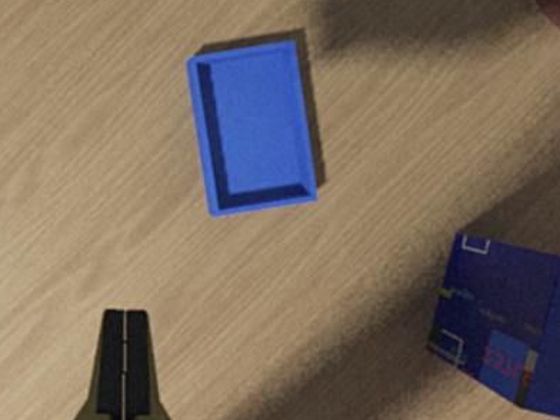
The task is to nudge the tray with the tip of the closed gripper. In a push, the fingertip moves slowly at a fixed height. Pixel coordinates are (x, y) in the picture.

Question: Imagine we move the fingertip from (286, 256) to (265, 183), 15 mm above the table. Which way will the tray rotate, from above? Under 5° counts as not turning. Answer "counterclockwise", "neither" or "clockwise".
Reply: neither
